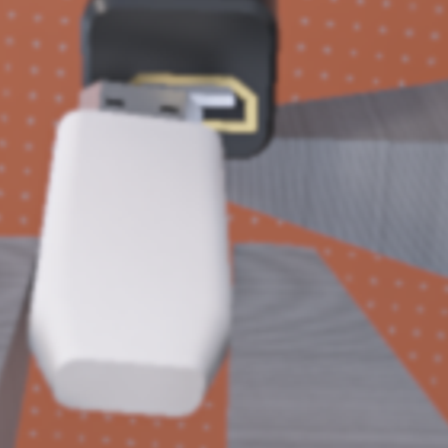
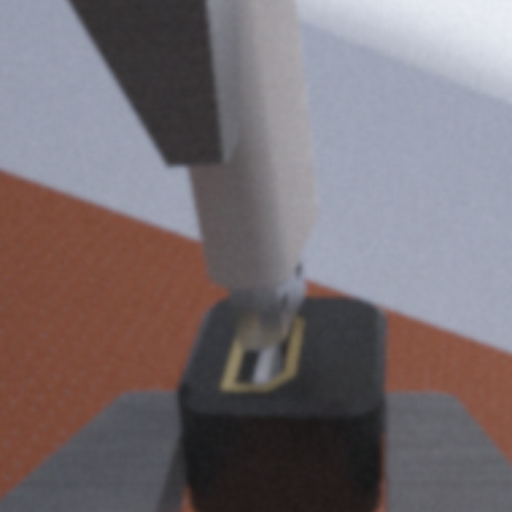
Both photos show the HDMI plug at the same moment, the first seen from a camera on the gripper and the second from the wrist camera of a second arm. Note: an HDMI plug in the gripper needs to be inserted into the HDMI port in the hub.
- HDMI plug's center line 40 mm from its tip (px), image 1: (130, 359)
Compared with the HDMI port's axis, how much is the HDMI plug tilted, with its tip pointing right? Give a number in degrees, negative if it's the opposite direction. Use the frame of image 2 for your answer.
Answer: 5
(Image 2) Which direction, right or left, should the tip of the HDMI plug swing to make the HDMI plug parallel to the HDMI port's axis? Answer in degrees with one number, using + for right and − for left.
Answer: -5
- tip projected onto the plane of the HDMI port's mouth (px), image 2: (277, 321)
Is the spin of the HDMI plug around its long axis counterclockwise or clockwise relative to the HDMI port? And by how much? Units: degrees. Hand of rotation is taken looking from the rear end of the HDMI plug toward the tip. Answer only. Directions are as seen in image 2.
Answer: clockwise, 9°
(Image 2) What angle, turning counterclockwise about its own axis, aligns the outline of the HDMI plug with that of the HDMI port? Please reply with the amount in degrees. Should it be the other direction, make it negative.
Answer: 9
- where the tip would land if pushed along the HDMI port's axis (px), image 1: (141, 98)
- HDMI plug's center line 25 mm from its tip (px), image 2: (246, 109)
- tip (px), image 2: (276, 315)
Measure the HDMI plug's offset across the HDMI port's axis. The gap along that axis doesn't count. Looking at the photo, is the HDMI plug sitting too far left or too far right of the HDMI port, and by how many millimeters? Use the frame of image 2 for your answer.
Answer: Too far right, 1.2 mm
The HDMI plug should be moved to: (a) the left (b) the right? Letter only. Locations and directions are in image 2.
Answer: a
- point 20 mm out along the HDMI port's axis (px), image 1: (174, 199)
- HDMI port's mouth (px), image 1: (185, 102)
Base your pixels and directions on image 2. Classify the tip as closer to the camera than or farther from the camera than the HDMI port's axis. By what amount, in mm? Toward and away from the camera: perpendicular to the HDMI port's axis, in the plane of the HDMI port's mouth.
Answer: farther, 5.1 mm
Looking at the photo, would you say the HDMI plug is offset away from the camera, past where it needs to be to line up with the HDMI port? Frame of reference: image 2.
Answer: Yes
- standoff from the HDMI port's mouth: 0.8 mm
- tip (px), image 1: (140, 101)
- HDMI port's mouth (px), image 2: (267, 345)
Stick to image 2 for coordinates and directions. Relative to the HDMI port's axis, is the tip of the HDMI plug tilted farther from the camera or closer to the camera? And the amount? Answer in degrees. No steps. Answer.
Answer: farther, 3°
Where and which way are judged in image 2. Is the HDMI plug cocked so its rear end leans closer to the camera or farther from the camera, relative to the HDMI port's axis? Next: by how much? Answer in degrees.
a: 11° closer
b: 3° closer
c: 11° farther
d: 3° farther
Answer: b
